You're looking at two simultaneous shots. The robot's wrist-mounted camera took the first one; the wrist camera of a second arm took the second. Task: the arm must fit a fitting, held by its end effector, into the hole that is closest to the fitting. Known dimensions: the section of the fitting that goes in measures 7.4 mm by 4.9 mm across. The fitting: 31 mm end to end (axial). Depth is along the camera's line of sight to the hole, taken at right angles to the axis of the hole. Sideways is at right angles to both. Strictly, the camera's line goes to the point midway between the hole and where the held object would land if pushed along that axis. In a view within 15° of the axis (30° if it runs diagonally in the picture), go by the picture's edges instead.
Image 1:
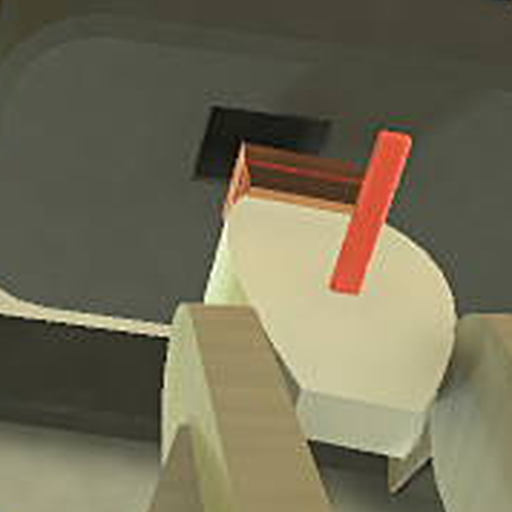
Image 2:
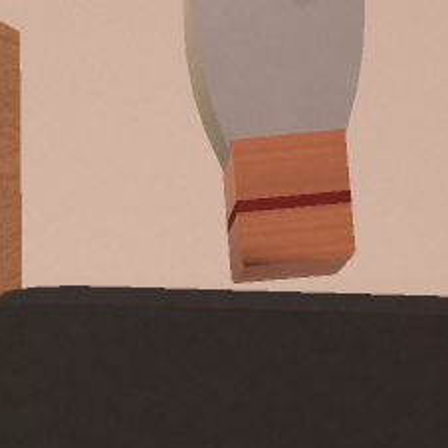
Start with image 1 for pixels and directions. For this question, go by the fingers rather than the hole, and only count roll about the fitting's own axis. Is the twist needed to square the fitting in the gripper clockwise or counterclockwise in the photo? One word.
counterclockwise

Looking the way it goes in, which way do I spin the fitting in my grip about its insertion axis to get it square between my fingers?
Counterclockwise

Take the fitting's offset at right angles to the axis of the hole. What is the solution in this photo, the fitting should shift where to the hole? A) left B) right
A

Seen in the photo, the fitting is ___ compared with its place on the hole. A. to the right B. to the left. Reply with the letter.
A

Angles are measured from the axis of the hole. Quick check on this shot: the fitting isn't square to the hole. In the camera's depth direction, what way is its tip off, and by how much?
Away from the camera, 9°

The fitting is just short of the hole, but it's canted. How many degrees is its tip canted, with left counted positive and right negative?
-2°

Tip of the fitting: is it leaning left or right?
Right.

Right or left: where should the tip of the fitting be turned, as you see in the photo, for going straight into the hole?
left

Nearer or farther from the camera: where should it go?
nearer

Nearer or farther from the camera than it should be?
farther

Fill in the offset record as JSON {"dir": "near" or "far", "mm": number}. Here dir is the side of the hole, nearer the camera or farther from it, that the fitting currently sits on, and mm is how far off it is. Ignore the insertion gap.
{"dir": "far", "mm": 2}
